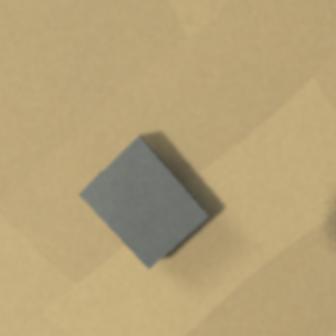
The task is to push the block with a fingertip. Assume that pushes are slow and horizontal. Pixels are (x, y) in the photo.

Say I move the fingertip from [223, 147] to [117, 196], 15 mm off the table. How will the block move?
It slides, and turns counterclockwise by about 35° (seen from above).
